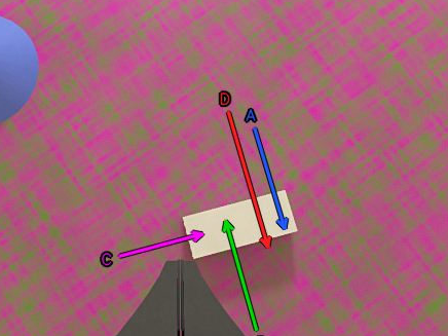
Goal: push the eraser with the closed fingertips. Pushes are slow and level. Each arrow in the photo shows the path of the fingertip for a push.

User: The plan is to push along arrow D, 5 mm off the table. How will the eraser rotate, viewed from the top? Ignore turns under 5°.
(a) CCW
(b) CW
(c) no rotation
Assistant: b
